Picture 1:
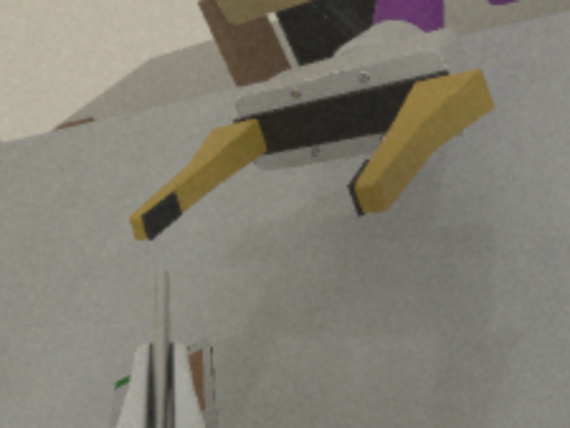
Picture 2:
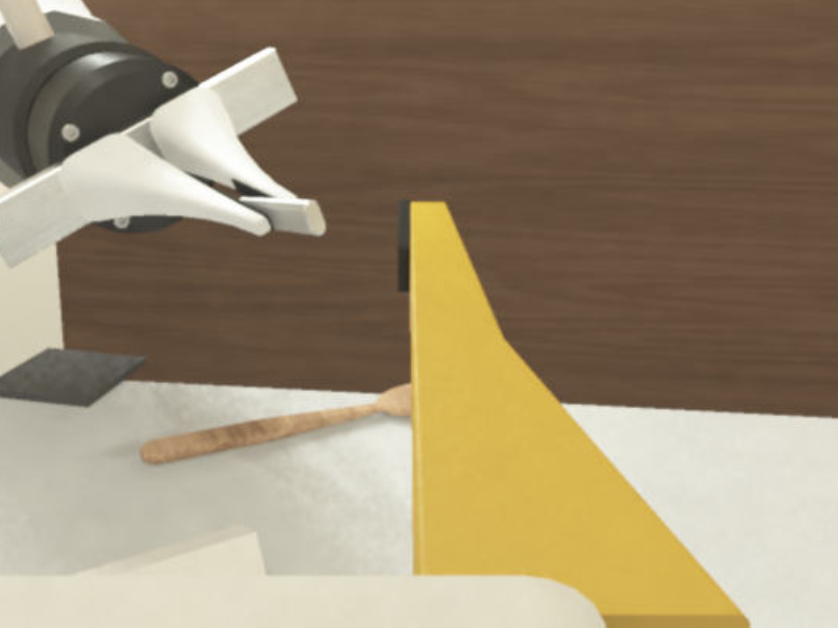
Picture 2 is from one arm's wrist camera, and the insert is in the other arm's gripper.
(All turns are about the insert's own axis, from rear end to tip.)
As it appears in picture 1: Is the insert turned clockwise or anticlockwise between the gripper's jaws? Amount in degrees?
anticlockwise, 9 degrees

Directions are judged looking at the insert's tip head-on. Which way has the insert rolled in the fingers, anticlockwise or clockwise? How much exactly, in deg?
clockwise, 9 degrees

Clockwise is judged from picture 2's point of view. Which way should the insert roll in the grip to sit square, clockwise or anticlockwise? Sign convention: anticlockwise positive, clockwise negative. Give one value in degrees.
+9

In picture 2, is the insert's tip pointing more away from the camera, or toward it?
toward

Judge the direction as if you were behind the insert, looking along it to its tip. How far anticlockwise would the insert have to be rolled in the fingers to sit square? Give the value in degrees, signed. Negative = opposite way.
-9
